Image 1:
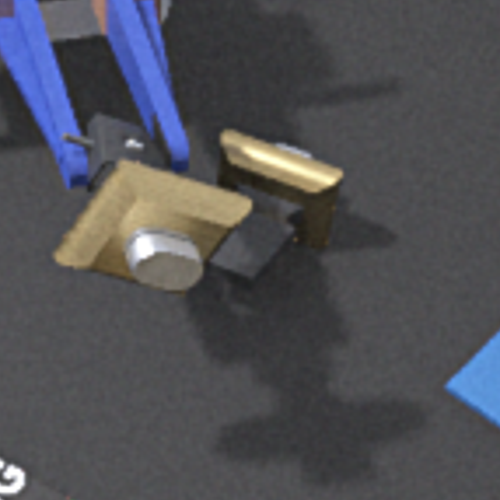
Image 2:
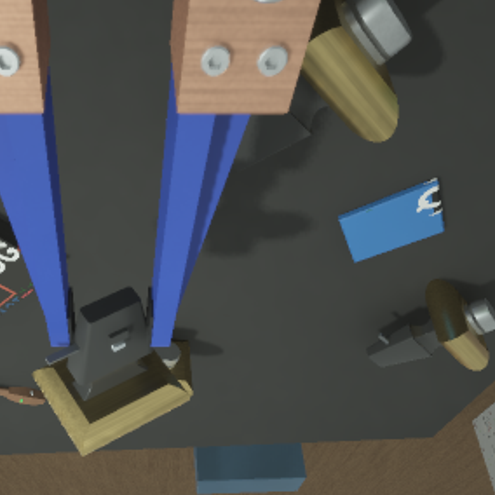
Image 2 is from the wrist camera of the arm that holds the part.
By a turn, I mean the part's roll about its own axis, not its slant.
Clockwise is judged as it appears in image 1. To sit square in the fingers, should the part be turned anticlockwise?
Yes

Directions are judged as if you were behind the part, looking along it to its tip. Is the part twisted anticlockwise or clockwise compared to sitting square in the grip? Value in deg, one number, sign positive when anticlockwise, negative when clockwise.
30

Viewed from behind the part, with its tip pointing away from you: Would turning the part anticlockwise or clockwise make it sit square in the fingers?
Clockwise

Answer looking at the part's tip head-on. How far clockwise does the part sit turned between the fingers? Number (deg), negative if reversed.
30
